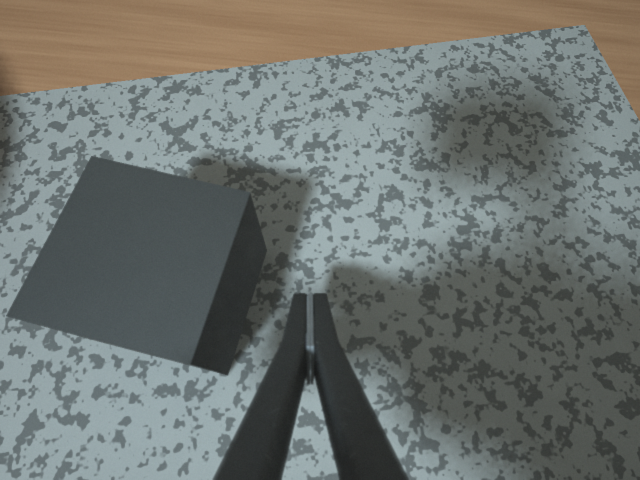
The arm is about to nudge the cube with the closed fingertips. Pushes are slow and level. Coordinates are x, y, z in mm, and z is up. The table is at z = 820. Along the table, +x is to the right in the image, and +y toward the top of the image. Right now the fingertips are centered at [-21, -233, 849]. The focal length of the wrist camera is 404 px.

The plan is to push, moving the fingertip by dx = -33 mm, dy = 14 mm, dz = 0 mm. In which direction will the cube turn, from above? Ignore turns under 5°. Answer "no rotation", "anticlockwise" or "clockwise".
anticlockwise

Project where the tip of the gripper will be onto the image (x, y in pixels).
[210, 267]

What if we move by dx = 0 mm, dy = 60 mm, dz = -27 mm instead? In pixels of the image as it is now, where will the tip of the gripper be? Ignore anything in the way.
[311, 187]

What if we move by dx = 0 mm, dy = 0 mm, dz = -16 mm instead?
[310, 318]

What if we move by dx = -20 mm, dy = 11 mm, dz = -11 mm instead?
[255, 284]

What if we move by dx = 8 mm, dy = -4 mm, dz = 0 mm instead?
[334, 320]

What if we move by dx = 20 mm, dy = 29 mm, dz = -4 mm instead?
[367, 232]

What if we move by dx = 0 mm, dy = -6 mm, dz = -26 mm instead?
[309, 340]

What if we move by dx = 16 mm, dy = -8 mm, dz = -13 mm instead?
[356, 340]

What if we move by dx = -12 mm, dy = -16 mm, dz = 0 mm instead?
[269, 361]
